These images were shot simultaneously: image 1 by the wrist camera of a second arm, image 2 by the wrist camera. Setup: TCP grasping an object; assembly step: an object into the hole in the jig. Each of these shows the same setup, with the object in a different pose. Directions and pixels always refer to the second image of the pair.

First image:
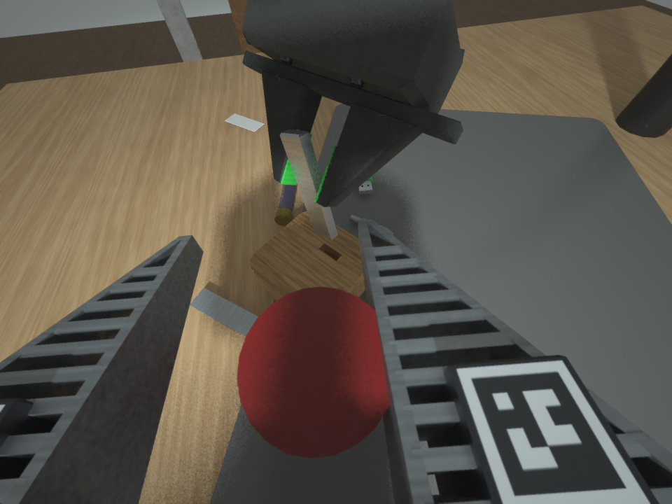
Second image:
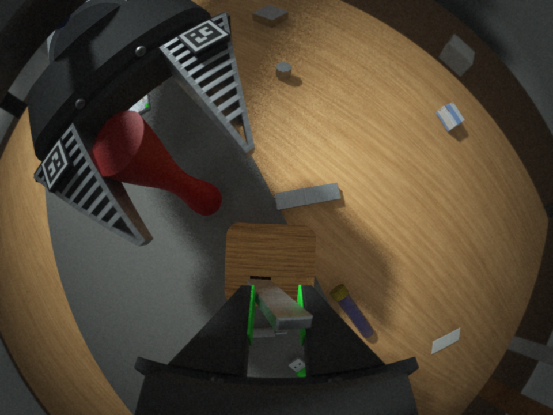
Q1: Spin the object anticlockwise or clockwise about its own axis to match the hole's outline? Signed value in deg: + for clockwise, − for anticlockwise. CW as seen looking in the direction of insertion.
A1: -3.7
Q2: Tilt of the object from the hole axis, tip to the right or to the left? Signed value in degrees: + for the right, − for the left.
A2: -18.4
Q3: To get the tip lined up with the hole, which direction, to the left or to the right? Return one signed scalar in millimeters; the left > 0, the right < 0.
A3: 0.0
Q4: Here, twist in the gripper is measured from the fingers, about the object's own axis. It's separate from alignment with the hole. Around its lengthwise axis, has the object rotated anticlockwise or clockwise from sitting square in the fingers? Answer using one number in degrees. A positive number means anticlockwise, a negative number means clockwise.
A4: -6.8
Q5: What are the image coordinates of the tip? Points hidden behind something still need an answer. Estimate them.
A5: x=257, y=283

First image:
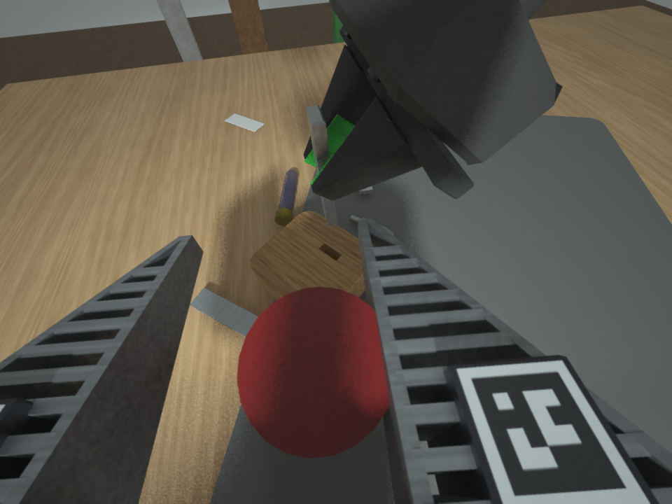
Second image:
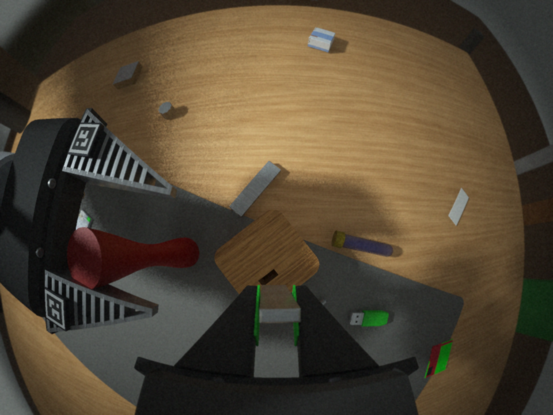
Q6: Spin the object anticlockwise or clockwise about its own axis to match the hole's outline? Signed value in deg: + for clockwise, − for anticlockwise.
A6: -38.2
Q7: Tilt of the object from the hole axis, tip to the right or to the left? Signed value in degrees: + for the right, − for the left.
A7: -3.4
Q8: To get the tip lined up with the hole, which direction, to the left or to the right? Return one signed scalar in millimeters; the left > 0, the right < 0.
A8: 4.4
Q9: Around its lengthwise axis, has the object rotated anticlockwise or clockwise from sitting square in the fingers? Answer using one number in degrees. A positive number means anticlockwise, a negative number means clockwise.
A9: 0.1
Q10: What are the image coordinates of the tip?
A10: x=273, y=289
